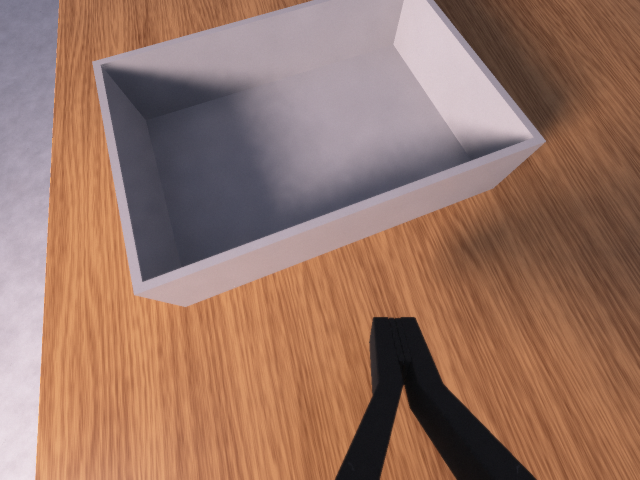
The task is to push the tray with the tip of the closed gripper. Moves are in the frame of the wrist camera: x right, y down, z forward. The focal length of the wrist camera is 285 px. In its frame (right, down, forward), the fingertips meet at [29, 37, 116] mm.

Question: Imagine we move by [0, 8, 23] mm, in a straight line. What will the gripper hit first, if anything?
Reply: Nothing

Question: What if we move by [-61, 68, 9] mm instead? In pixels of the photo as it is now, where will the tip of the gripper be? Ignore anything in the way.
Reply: [246, 478]

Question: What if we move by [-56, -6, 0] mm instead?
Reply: [254, 316]
